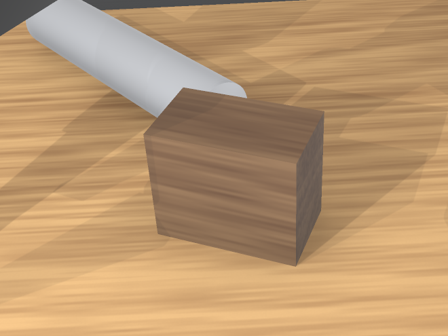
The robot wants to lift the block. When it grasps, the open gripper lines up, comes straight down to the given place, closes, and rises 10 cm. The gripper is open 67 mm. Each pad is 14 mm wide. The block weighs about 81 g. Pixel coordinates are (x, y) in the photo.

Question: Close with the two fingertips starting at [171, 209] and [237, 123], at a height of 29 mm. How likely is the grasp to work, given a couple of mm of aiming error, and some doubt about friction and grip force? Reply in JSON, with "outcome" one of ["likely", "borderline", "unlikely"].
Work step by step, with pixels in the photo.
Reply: Way in: clear.
The fingers overlap it by 25 mm from their tips.
Width at the pads: 38 mm
Once gripped, the pads press on it head-on.
Weight: about 81 g
Center of mass: [238, 174], 15 mm horizontally from the middle of where it's gripped
The pads can hold that.
Answer: {"outcome": "likely"}
